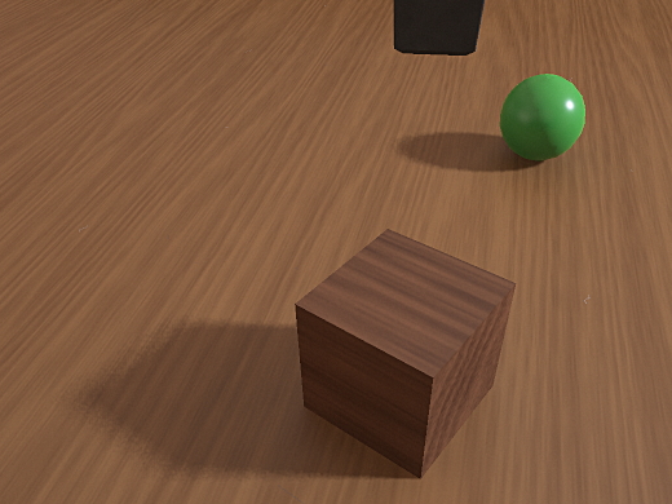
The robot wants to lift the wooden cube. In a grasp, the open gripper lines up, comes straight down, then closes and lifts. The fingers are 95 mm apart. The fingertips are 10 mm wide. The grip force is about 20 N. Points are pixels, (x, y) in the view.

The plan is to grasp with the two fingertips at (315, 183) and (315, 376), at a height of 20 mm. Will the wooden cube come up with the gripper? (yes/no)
no
